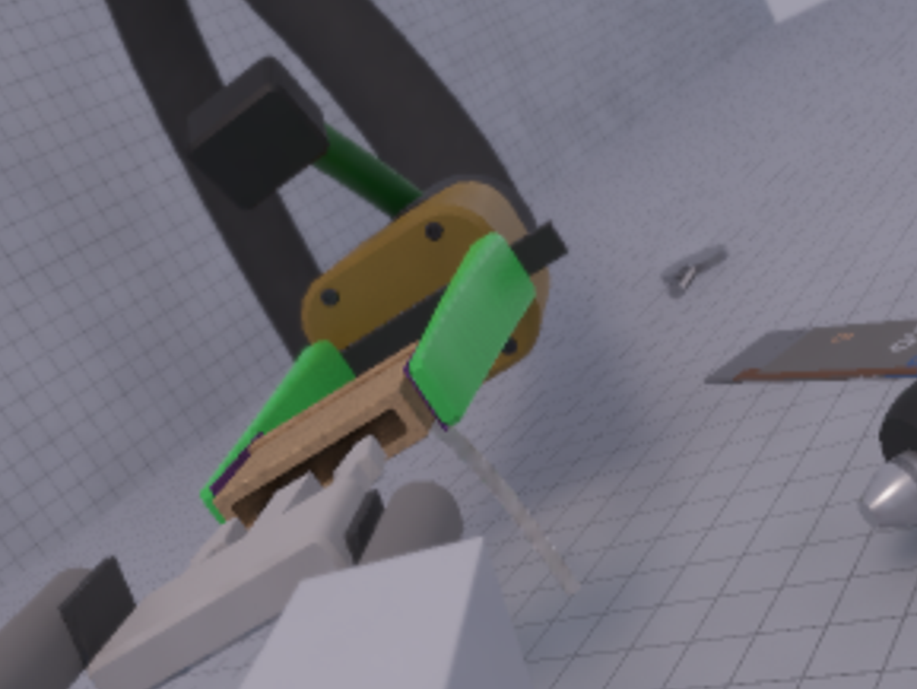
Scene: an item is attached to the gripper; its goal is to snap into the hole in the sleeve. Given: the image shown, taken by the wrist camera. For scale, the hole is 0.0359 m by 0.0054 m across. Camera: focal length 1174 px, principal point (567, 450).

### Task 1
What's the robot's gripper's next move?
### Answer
It's lined up and straight, so push it straight in.

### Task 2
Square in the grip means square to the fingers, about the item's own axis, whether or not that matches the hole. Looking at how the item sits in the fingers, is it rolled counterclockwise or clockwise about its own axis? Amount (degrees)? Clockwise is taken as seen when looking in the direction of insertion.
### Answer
counterclockwise, 16 deg
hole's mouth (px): (318, 469)
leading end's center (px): (302, 492)
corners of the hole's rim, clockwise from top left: (228, 505), (392, 406), (410, 431), (247, 529)
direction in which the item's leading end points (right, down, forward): [0.03, -0.33, 0.94]
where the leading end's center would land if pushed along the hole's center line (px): (318, 469)
